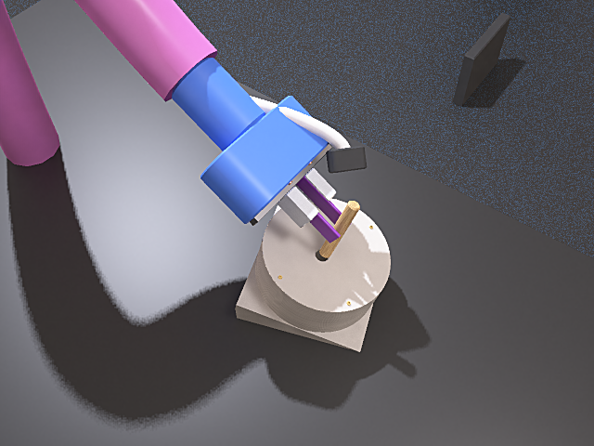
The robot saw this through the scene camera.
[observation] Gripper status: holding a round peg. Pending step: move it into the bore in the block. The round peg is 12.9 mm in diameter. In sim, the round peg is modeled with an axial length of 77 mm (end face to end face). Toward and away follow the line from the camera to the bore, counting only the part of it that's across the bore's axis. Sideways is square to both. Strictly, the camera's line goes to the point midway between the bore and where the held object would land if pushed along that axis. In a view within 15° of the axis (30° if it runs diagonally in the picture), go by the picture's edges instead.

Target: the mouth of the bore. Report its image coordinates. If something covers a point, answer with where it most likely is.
x=322, y=255
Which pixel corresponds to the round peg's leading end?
x=324, y=253
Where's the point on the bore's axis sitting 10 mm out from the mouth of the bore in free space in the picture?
x=324, y=250
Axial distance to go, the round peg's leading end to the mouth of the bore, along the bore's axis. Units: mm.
4.8 mm
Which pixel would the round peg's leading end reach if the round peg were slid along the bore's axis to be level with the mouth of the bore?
x=323, y=256
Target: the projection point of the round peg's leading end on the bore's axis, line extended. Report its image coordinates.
x=323, y=252
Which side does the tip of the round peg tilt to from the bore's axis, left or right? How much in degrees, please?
left, 4.5 deg
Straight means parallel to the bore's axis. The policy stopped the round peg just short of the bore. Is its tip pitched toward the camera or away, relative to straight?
Its tip is pitched toward the camera.
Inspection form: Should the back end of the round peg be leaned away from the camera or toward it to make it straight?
The back end should be leaned 13.1° toward the camera.
